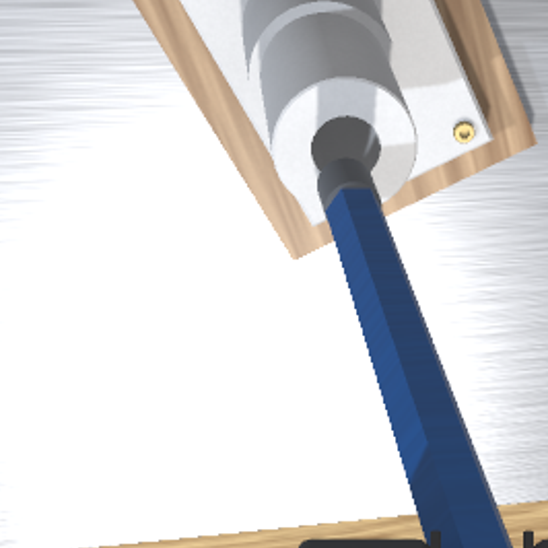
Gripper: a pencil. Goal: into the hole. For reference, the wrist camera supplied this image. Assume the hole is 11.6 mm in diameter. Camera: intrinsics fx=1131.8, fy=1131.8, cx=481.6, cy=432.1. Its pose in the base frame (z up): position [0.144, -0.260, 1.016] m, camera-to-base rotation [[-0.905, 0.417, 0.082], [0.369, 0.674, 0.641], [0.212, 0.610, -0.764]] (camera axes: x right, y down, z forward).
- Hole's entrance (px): [346, 149]
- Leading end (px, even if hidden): [343, 181]
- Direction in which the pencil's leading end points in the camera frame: [-0.25, -0.61, 0.75]
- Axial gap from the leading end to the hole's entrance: 1 mm
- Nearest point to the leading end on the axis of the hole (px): [347, 153]
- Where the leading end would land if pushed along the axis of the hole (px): [342, 177]

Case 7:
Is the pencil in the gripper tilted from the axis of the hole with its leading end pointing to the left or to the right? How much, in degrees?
2 degrees left

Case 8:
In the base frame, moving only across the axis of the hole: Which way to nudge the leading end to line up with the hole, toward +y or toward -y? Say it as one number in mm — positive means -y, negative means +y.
4

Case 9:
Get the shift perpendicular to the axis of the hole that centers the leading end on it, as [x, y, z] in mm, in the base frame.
[-2.7, -4.3, 0.0]

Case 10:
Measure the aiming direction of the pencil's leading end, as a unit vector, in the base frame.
[0.03, -0.02, -1.00]

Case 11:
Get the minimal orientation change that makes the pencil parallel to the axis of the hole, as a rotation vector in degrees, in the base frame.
[1, 2, 0]

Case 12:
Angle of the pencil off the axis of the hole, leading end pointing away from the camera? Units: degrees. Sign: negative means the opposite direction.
-1

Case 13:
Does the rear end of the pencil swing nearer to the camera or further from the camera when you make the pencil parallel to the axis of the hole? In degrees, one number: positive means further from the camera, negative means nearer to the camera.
-1

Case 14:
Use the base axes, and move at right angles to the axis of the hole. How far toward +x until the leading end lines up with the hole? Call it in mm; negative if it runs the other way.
-3

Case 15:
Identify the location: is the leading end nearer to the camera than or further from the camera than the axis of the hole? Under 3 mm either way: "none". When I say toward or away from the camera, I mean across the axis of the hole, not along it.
Further

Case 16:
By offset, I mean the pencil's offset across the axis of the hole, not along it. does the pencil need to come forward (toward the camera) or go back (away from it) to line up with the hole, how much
forward, 5 mm
